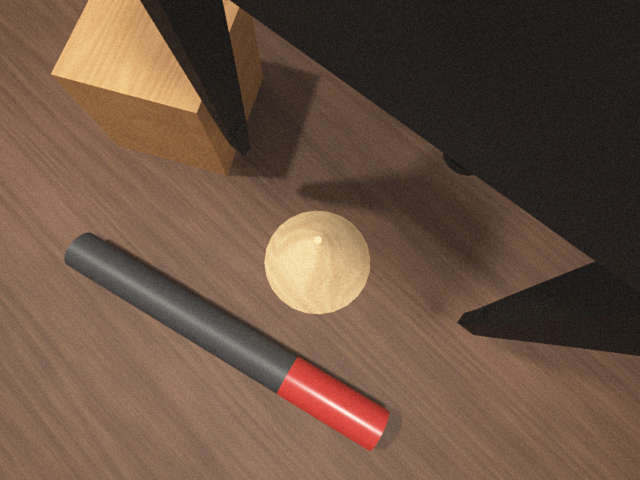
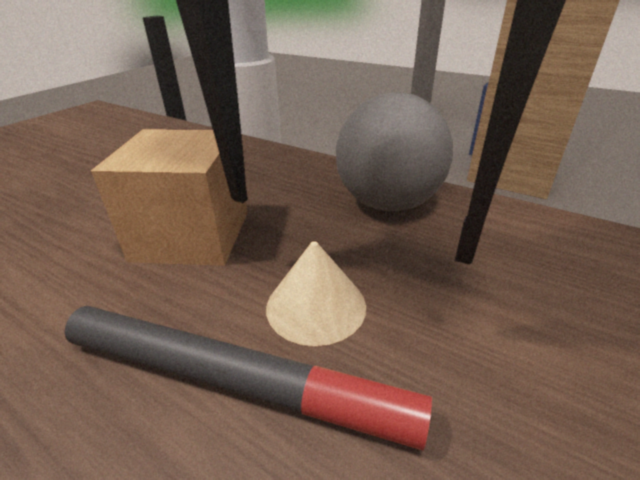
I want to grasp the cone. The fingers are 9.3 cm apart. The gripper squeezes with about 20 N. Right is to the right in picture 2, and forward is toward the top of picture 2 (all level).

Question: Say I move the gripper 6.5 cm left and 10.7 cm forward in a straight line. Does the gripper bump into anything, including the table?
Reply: Yes
